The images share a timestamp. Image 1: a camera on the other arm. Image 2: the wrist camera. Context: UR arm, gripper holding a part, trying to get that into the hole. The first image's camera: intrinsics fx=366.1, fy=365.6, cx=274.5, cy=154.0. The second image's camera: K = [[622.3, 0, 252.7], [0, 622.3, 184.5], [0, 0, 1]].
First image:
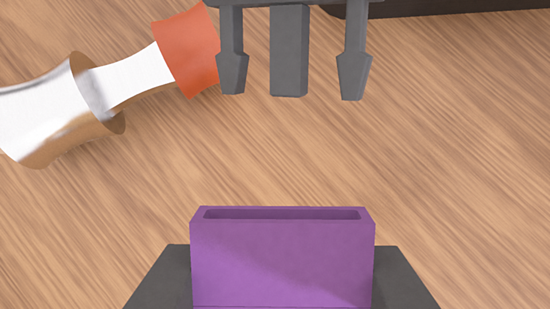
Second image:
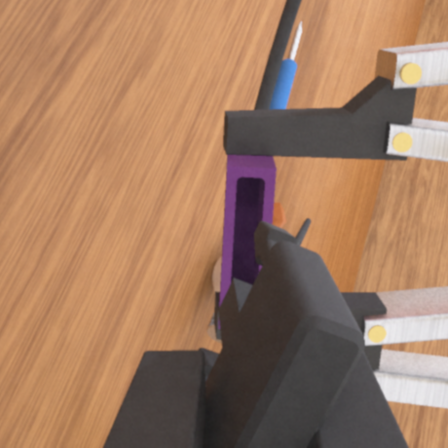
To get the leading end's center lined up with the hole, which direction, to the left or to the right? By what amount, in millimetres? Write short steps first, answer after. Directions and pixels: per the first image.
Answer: Leading end at (288, 96), hole at (281, 214)
Gap along the axis ≈ 24.6 mm
Pushed straight in, it lands at (288, 210)
Its miss has a component of 6.3 px to the right
Scale that way ≈ 4.66 px/mm
Offset = 6.3 / 4.66 = 1.4 mm
Answer: left, 1.4 mm

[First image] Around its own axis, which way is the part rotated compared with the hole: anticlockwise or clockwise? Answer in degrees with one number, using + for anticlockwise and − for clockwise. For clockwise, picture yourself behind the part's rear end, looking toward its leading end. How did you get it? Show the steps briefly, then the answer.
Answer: Across its leading end, its midline runs from (226, 93) to (360, 99)
Matched to the hole, that would run from (218, 95) to (360, 96)
So it's rolled about 21° clockwise
Answer: -21

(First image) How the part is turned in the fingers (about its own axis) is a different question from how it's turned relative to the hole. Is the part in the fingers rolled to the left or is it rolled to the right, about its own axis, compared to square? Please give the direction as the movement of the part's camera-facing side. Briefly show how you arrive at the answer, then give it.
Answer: Across its leading end, its midline runs from (226, 93) to (360, 99)
Square in the fingers, that would run from (217, 96) to (358, 96)
So it's rolled about 26° to the left
Answer: left

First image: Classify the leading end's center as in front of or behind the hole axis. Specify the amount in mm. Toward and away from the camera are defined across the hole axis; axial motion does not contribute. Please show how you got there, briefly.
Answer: The first image: leading end at (288, 96), hole at (281, 214)
The second image: leading end at (239, 297), hole at (246, 251)
Let g be the gap along the axis, d the offset away from the first image's camera, and s the offset to the right in the first image
s ≈ 1.4 mm
In the first image it looks 23.7 mm out along the axis: 0.93 g + 0.36 d = 23.7
In the second image it looks -1.8 mm across the axis (right is positive): -0.99 d + 0.13 s = -1.8
Solving: g = 24.7 mm, d = 2.0 mm
Answer: behind, 2.0 mm

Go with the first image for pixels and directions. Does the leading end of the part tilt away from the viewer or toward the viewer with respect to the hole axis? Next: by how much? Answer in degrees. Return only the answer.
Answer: away, 4°
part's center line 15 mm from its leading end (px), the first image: (290, 17)
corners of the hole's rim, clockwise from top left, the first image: (207, 208), (356, 209), (362, 219), (201, 218)
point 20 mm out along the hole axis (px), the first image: (282, 120)
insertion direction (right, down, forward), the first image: [0.00, 0.98, 0.20]
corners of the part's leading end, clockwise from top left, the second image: (260, 219), (287, 230), (218, 370), (192, 361)
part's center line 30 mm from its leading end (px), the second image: (257, 402)
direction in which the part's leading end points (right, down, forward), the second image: [-0.10, -0.27, 0.96]
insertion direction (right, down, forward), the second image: [-0.03, -0.27, 0.96]
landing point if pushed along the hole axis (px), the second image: (237, 245)

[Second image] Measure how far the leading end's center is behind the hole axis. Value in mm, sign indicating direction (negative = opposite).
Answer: -1.6

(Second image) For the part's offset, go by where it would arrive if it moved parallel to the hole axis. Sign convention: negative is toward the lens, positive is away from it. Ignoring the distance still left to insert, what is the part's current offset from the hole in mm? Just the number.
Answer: -1.6
